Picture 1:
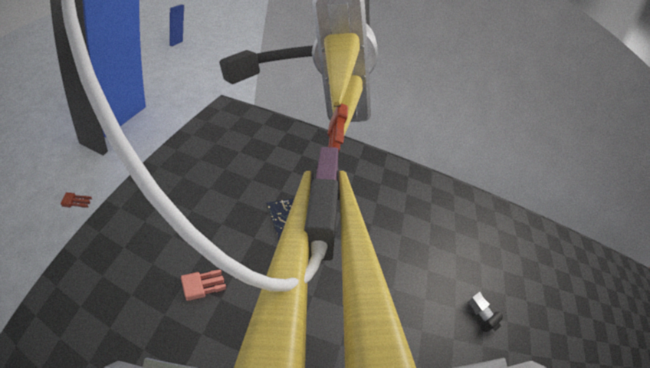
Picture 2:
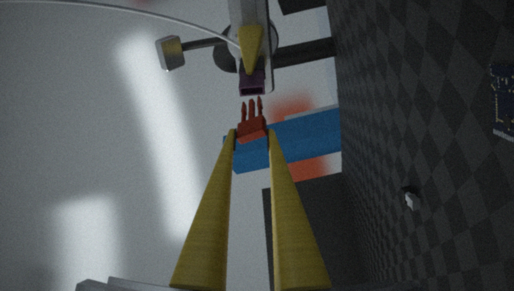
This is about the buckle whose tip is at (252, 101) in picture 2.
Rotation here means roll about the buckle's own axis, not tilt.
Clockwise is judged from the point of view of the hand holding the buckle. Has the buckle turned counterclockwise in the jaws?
Yes
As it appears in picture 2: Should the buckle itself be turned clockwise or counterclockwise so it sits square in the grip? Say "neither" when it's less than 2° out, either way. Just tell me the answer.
Clockwise
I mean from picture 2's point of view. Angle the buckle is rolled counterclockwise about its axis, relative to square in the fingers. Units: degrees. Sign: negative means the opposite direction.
27
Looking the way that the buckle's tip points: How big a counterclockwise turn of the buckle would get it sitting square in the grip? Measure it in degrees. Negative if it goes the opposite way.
-27
